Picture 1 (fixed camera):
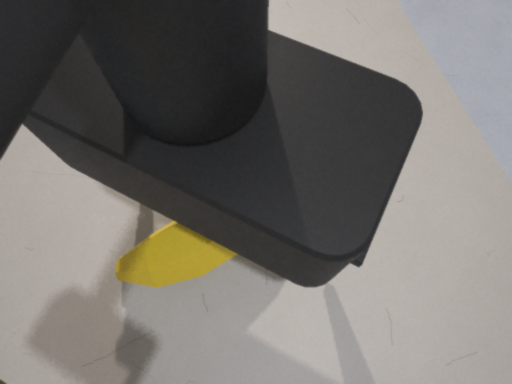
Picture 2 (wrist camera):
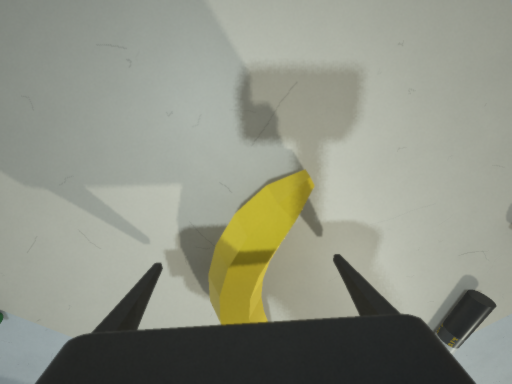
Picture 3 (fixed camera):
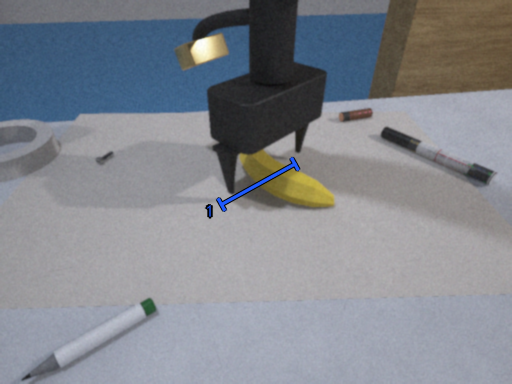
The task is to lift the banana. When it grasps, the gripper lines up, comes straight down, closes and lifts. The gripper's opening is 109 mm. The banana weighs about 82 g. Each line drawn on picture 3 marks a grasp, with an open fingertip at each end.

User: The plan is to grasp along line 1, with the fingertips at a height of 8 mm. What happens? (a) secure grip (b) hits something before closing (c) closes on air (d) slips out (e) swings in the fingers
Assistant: a
